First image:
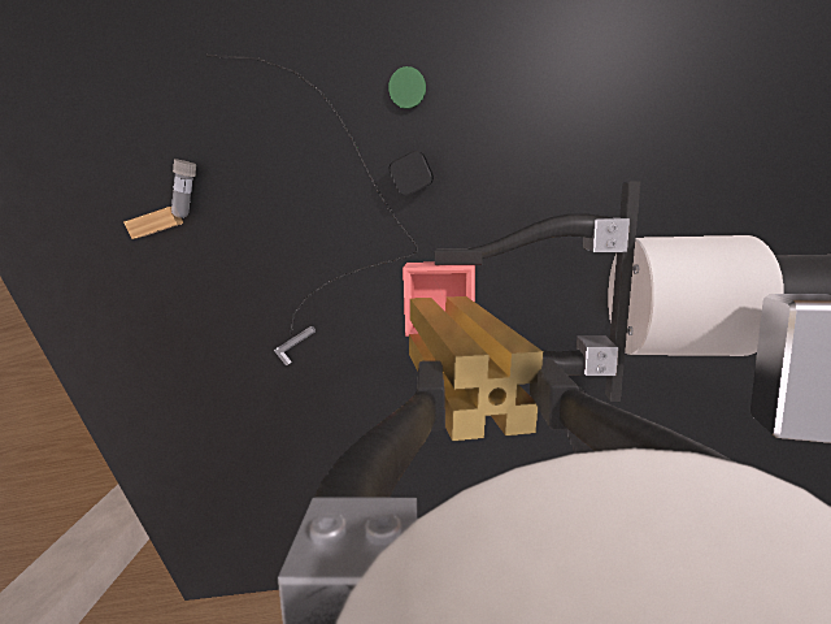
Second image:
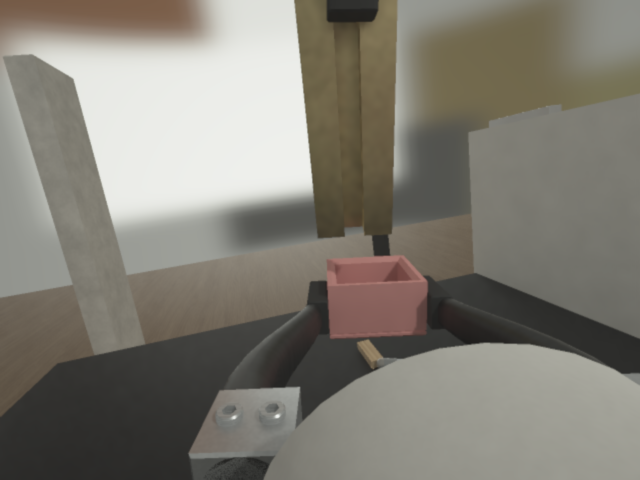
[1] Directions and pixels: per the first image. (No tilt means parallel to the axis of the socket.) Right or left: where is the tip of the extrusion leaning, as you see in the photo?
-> left

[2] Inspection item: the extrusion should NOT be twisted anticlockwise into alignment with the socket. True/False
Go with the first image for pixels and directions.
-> False

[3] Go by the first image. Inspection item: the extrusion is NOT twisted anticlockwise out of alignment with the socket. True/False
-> True

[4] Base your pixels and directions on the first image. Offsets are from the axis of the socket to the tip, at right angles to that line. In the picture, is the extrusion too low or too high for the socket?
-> It's too low in the picture.

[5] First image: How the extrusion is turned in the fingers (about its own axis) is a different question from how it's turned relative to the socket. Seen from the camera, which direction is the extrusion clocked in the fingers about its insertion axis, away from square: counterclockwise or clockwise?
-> clockwise
